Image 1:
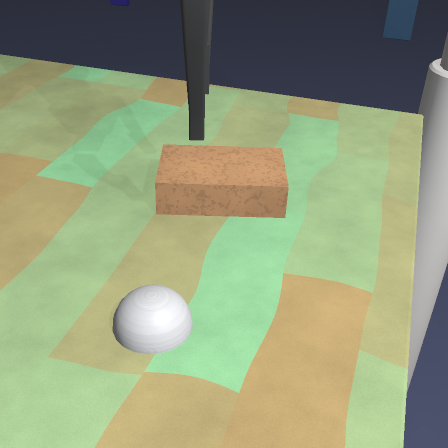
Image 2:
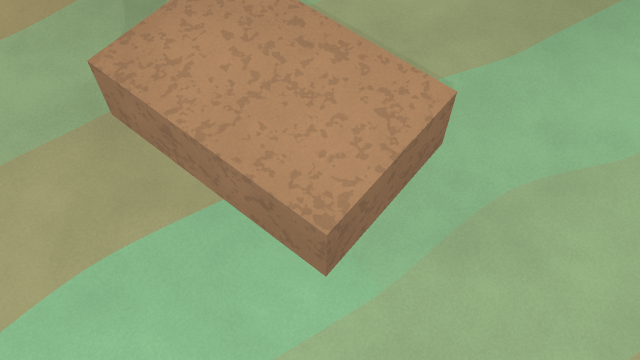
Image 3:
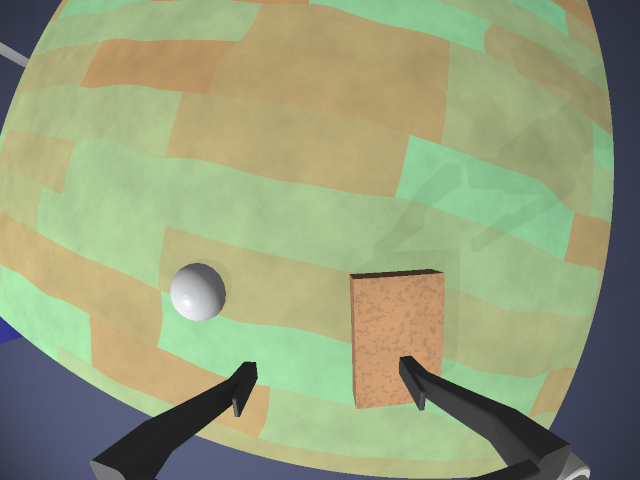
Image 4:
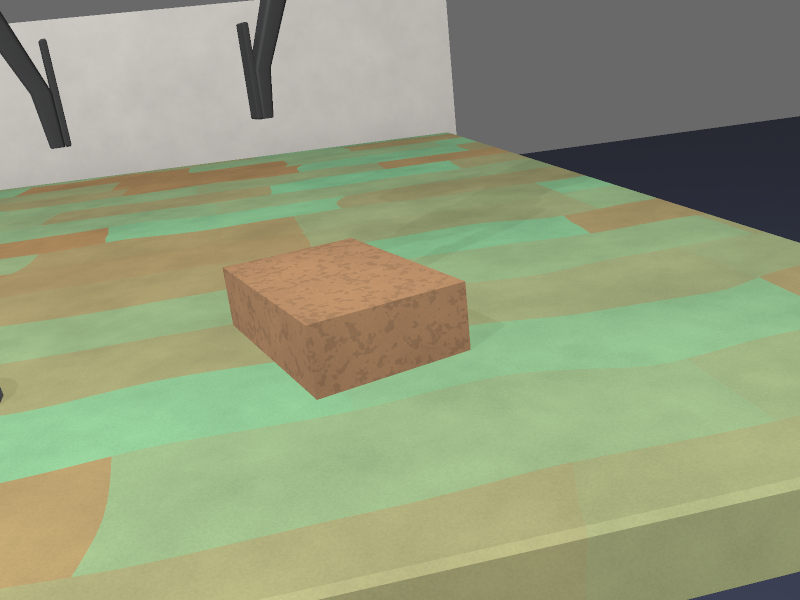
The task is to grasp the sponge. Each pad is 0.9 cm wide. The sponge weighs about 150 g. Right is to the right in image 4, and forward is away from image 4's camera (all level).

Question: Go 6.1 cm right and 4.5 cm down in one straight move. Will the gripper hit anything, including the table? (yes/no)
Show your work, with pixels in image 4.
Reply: Path of the gripper's tip: (167, 131) to (342, 232)
Height above the table: 9.4 cm to 4.8 cm
Nothing is in the way.
Answer: no
